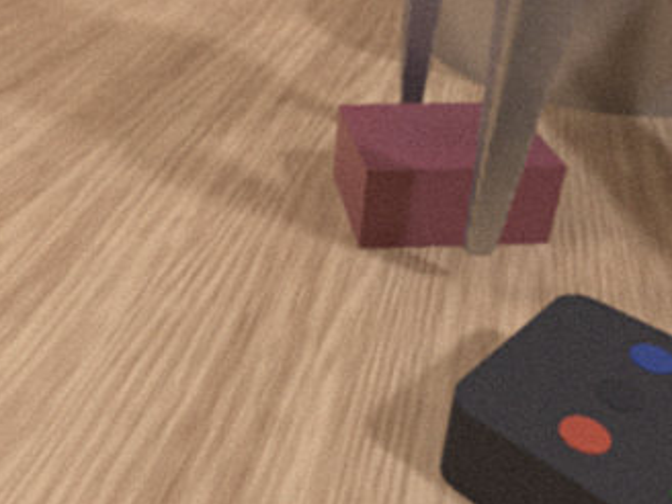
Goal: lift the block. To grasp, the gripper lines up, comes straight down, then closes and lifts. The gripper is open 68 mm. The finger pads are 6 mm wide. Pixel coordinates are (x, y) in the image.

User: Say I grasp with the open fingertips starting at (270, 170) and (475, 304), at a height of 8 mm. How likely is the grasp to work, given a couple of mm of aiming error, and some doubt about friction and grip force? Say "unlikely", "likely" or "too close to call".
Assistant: unlikely
